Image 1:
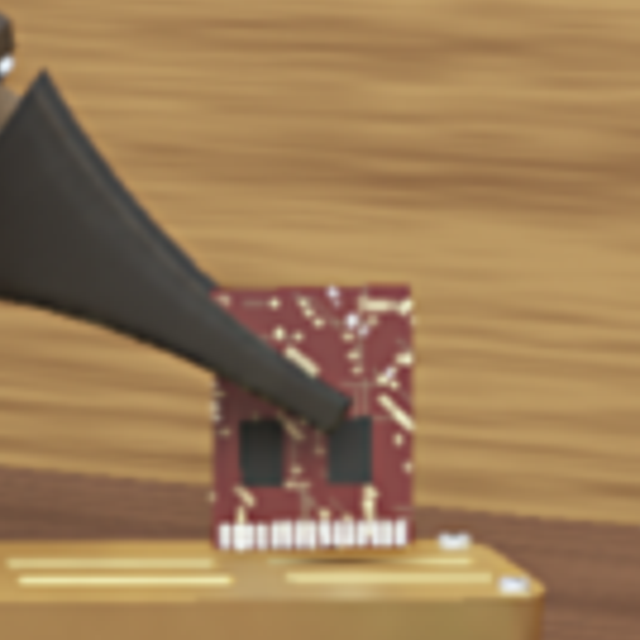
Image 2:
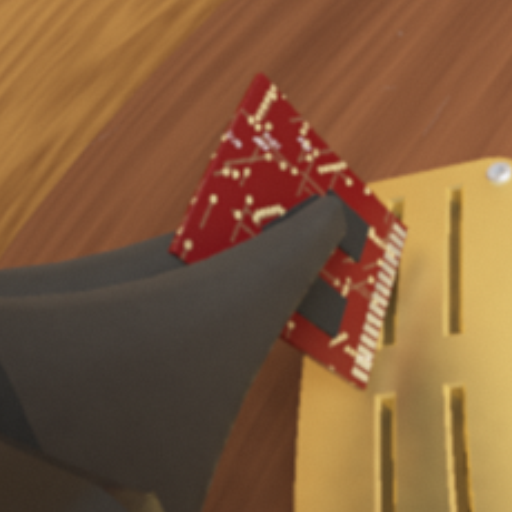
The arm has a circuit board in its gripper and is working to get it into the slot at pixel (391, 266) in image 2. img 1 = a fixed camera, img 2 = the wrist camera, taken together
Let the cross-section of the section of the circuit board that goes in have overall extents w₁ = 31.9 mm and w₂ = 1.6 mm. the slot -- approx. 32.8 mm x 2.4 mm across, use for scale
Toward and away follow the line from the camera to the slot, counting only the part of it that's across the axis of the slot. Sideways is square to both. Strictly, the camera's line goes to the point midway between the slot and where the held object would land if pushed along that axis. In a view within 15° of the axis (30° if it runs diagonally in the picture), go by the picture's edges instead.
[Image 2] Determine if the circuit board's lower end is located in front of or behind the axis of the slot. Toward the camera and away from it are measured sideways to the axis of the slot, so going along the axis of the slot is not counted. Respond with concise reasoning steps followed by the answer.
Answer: Image 2: bottom at (384, 306), slot at (391, 266)
Image 1: bottom at (312, 548), slot at (372, 561)
Let g be the gap along the axis, d the offset away from image 2's camera, and s the offset to the right in image 2
s ≈ -5.3 mm
In image 2 it looks -4.8 mm out along the axis: 0.7 g + 0.72 d + 0.02 s = -4.8
In image 1 it looks 1.6 mm out along the axis: 0.98 g + 0.15 d - 0.13 s = 1.6
Solving: g = 2.3 mm, d = -8.7 mm
Answer: In front

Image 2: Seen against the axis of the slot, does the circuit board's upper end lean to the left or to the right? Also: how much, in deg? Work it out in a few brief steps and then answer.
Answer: Bottom at (384, 306)
30 mm back along its center line: (267, 205)
If it were straight, that would be at (302, 192)
The difference has a component of 38.0 px to the left
At about 6.53 px/mm, that's 38.0 / 6.53 = 5.8 mm
Its upper end leans asin(5.8 / 30) = 11° that way, so its bottom points to the right
Answer: 11° left

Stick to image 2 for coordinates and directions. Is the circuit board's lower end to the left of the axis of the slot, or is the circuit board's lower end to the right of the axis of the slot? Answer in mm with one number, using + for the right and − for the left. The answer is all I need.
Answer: -5.3

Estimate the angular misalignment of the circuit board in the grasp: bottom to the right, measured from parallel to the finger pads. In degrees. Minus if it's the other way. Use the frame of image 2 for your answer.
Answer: 14

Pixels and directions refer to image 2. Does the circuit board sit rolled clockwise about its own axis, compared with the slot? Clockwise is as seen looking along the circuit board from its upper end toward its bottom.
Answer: Yes
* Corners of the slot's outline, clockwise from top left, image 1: (271, 560), (468, 559), (472, 562), (275, 563)
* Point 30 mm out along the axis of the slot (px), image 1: (384, 377)
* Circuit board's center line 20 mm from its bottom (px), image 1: (311, 423)
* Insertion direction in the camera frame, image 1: [-0.02, 0.95, 0.30]
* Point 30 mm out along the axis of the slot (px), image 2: (318, 153)
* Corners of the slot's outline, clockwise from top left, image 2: (391, 200), (402, 198), (392, 342), (380, 344)
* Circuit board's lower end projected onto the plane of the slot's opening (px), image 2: (389, 313)
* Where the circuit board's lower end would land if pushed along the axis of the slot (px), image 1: (311, 562)
